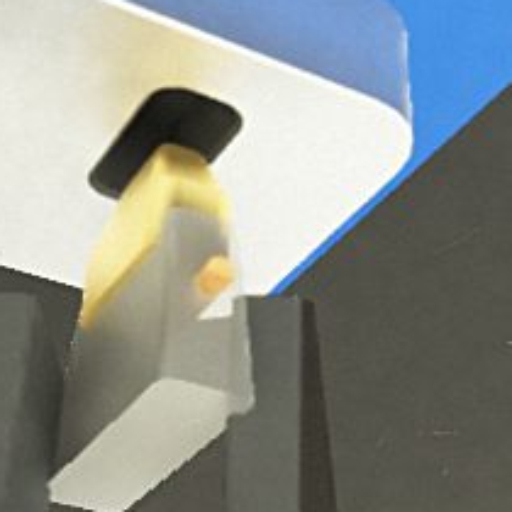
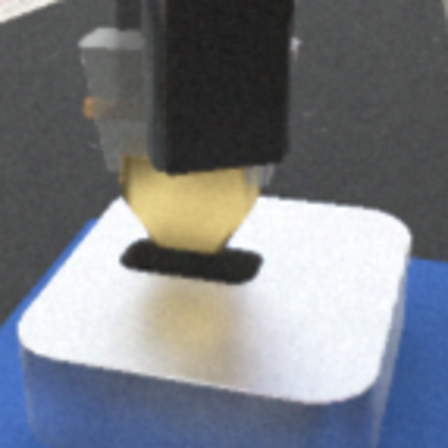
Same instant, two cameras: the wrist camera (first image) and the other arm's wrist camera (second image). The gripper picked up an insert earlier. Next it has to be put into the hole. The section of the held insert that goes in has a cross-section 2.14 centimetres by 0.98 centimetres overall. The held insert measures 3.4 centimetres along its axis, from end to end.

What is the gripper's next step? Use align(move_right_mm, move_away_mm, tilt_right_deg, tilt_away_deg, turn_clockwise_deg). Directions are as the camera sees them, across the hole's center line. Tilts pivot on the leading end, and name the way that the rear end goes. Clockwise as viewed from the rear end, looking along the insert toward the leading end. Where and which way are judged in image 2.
align(-0.1, -0.3, 0, 0, 0)
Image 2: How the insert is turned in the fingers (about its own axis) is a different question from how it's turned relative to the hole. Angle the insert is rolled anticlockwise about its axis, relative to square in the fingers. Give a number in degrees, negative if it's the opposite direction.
-30
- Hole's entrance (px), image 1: [163, 152]
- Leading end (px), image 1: [163, 175]
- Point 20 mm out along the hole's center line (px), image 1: [149, 300]
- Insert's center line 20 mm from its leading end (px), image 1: [149, 328]
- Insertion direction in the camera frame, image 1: [0.02, -0.79, 0.62]
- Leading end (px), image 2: [191, 241]
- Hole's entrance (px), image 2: [190, 259]
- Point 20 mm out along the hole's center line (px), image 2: [188, 148]
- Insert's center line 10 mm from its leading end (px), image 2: [189, 187]
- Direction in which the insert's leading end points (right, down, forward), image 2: [0.05, 0.89, 0.45]
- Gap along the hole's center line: 3 mm
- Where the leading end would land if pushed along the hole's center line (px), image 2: [191, 259]
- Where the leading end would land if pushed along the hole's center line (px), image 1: [165, 153]
